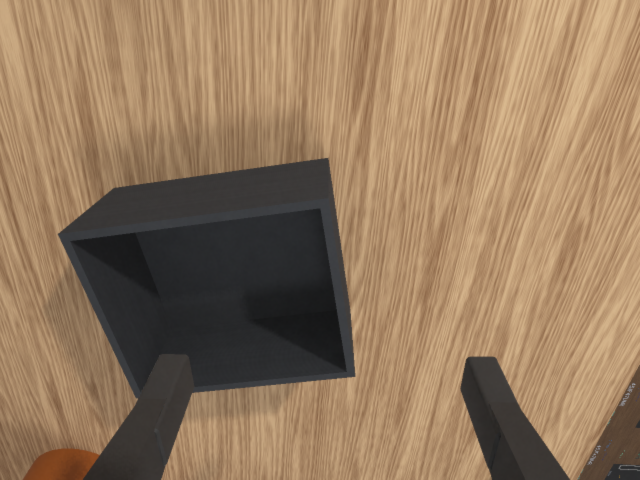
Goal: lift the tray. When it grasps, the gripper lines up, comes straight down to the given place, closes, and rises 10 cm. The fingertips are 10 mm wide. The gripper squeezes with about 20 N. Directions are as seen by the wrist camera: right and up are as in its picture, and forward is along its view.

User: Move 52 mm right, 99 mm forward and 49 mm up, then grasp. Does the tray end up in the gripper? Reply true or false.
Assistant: false

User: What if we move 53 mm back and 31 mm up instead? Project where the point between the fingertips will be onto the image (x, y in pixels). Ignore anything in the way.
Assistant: (331, 278)

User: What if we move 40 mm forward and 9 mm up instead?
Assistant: (325, 315)
